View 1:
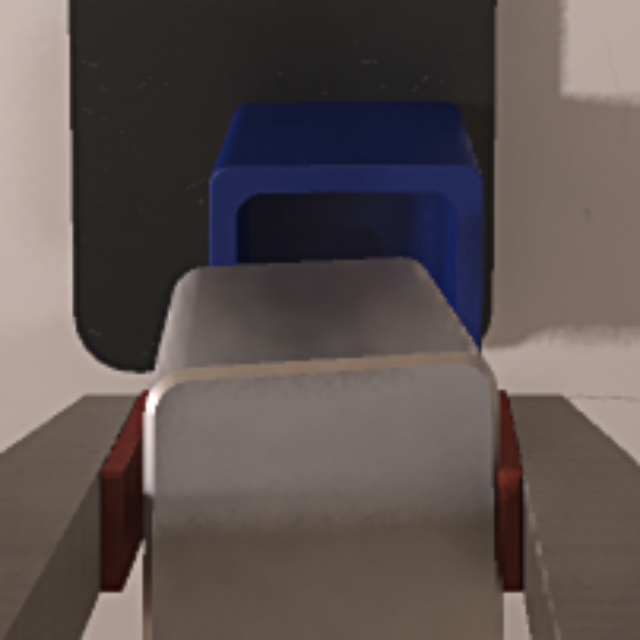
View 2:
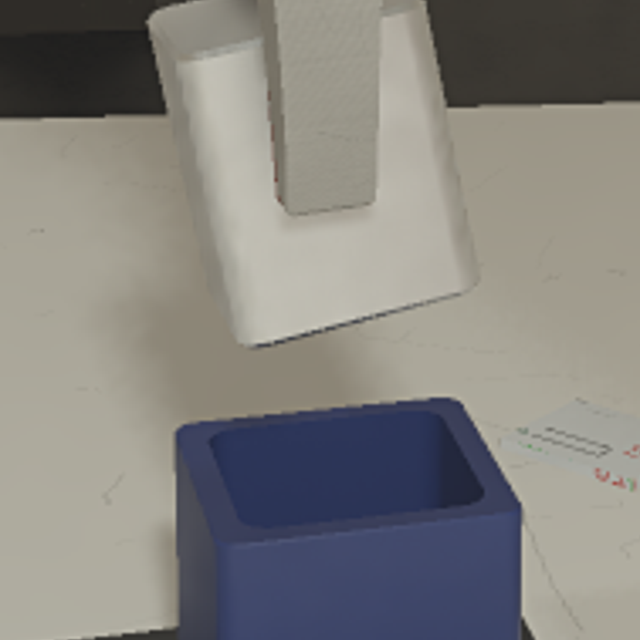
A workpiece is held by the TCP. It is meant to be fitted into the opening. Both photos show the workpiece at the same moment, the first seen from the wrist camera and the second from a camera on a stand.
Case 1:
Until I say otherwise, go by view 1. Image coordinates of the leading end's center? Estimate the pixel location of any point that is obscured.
[304, 393]
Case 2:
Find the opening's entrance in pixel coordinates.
[346, 299]
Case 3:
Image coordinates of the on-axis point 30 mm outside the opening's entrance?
[345, 397]
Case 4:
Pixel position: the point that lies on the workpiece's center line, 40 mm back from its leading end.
[324, 532]
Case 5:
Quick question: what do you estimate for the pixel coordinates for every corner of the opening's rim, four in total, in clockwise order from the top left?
[235, 193], [457, 190], [455, 403], [236, 407]
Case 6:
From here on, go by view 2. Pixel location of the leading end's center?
[343, 289]
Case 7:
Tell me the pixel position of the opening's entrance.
[344, 466]
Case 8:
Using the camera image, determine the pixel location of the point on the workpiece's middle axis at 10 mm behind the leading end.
[329, 225]
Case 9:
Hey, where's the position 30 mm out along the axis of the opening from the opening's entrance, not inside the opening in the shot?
[344, 281]
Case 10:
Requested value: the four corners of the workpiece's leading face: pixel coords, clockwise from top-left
[212, 288], [430, 232], [480, 290], [248, 352]
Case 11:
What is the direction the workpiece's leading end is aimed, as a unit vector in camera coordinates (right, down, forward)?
[0.15, 0.96, 0.25]
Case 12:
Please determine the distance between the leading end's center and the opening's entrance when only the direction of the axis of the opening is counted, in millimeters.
30.9 mm
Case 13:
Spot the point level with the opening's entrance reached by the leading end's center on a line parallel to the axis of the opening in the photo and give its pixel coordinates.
[344, 482]
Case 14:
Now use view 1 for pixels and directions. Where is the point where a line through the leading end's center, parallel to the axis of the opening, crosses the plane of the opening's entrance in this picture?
[312, 293]
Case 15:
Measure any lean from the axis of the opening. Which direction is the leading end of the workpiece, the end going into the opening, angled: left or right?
left
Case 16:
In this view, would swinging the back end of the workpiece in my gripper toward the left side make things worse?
No
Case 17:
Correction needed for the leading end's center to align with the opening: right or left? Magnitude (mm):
right, 5.7 mm
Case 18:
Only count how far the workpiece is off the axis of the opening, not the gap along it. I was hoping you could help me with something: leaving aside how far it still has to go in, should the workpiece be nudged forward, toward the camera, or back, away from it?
back
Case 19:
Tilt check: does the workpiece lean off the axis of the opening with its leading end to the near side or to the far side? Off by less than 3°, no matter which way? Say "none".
far side
